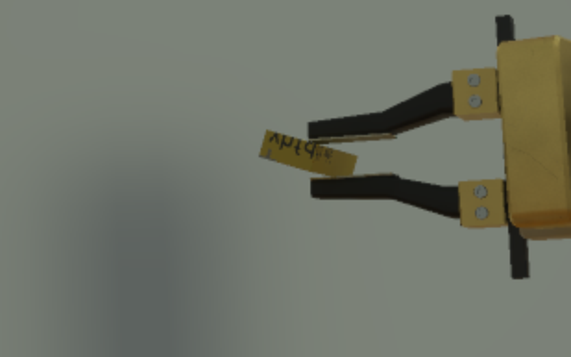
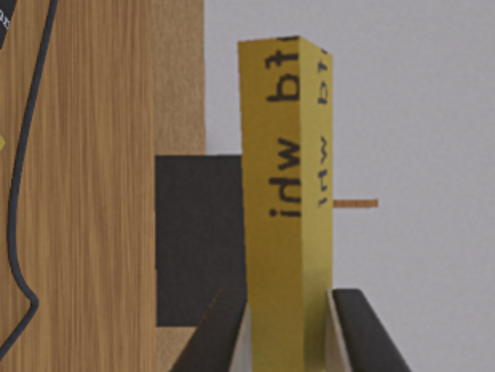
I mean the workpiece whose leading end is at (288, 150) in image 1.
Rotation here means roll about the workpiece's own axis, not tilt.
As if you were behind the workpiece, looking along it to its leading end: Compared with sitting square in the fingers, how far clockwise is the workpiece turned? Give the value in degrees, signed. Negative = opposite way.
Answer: -20

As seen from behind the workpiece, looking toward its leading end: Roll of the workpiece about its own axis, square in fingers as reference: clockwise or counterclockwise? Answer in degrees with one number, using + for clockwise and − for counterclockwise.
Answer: -20
